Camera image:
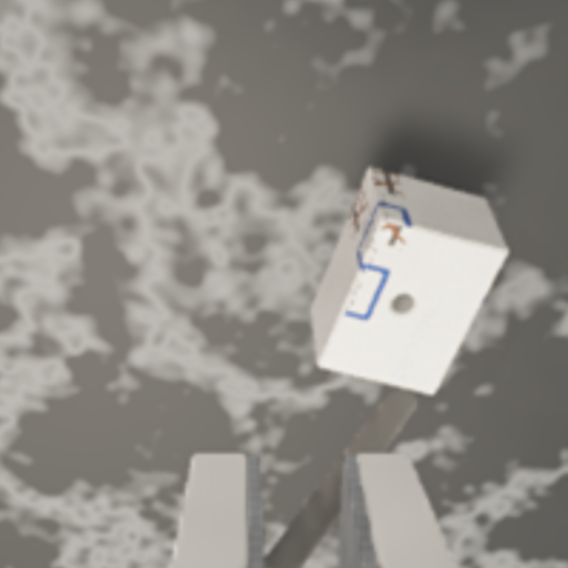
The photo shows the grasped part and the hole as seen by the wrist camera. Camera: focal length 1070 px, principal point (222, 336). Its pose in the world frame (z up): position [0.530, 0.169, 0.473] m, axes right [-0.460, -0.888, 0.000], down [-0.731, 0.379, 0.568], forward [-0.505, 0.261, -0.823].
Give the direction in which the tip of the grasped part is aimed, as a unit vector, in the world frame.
[-0.23, -0.45, -0.86]

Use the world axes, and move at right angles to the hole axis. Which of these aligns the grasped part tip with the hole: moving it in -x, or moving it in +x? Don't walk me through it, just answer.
-x

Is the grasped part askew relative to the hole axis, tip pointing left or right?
Right

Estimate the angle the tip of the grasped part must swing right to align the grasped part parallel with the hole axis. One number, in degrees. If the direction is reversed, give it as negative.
-29

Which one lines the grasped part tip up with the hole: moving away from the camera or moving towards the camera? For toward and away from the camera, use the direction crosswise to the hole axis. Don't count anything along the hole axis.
Away

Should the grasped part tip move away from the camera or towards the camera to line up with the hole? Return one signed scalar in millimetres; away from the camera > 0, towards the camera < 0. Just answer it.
13.4

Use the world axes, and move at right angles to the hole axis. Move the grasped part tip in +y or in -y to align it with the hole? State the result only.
-y

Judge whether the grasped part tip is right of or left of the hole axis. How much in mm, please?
4.0 mm left

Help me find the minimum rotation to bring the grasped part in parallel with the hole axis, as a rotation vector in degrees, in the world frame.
[27, -14, 0]

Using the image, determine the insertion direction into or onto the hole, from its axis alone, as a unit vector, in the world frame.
[0.00, 0.00, -1.00]
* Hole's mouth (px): (403, 304)
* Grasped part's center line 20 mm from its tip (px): (350, 471)
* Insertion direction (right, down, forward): [0.00, -0.57, 0.82]
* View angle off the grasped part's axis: 41°
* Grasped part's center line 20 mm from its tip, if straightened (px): (421, 483)
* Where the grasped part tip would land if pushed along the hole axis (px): (370, 254)
